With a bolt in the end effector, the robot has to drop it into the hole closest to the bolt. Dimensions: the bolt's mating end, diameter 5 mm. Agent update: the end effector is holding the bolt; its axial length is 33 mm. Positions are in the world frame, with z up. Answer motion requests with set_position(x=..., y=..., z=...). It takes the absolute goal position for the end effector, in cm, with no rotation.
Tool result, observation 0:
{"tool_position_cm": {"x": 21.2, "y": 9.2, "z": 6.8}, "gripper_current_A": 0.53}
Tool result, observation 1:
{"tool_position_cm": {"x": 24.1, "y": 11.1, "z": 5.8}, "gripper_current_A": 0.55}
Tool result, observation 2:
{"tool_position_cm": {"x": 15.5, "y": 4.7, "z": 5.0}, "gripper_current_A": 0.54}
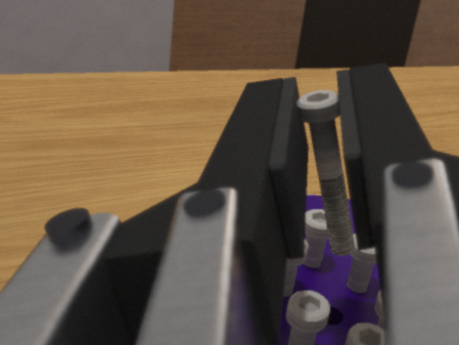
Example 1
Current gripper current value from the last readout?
0.54 A
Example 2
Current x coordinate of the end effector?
15.5 cm
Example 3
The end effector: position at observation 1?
{"x": 24.1, "y": 11.1, "z": 5.8}
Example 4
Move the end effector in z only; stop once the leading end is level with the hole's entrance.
set_position(x=15.5, y=4.7, z=3.3)
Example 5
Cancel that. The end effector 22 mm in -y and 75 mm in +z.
set_position(x=15.5, y=2.5, z=12.5)
